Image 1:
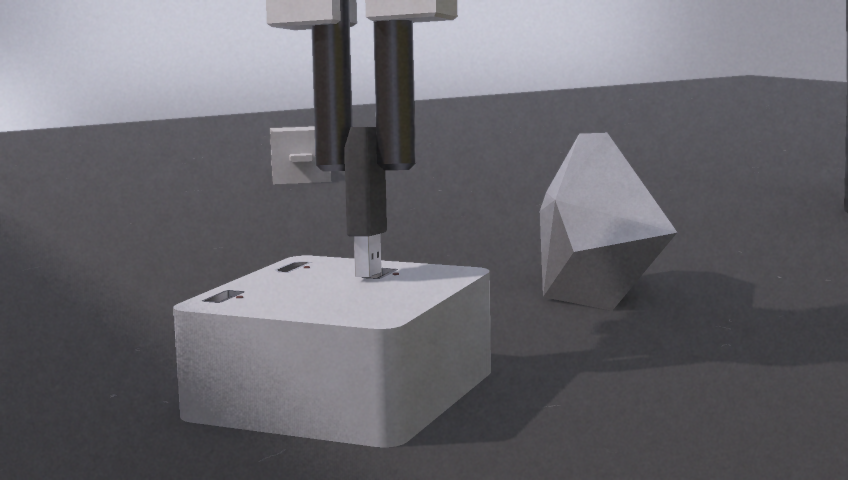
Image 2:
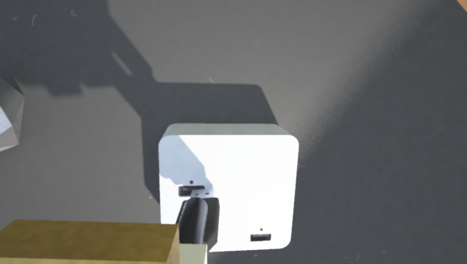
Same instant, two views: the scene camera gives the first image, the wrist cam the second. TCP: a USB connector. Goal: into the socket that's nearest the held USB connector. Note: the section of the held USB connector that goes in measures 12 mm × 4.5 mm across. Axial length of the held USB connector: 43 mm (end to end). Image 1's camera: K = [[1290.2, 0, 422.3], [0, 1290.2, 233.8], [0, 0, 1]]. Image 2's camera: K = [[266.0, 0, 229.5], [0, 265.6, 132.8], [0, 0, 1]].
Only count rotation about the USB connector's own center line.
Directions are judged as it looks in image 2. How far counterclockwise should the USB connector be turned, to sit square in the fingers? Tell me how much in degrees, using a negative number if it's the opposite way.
-8.1
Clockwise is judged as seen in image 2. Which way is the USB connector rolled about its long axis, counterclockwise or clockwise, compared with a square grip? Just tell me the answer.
Counterclockwise
